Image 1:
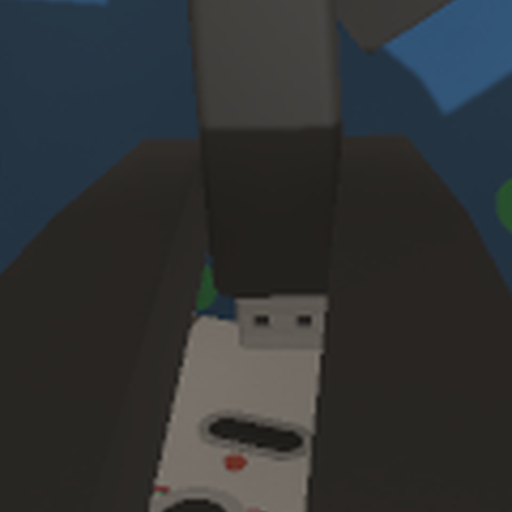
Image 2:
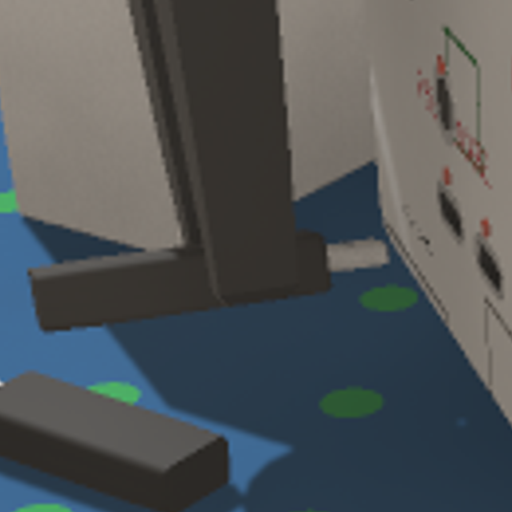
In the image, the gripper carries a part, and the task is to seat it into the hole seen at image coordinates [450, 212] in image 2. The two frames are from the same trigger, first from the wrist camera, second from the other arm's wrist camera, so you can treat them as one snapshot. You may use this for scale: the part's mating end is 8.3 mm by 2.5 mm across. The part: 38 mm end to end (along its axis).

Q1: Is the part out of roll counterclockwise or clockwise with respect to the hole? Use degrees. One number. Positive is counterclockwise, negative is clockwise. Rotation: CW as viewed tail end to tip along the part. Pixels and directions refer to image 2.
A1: 18.8
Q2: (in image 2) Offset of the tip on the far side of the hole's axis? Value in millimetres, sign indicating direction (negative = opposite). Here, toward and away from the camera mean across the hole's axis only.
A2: 3
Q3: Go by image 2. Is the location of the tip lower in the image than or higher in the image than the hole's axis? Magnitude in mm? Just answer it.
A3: lower, 3 mm
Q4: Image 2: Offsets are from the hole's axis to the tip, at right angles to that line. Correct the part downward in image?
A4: No
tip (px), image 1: [286, 344]
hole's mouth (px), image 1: [255, 435]
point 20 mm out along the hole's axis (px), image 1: [239, 247]
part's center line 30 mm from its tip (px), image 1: [264, 32]
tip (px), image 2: [381, 250]
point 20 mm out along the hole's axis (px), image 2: [274, 237]
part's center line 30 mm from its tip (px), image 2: [112, 289]
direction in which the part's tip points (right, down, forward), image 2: [0.94, -0.19, 0.28]
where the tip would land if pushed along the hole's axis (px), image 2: [448, 241]
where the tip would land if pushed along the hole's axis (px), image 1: [291, 412]
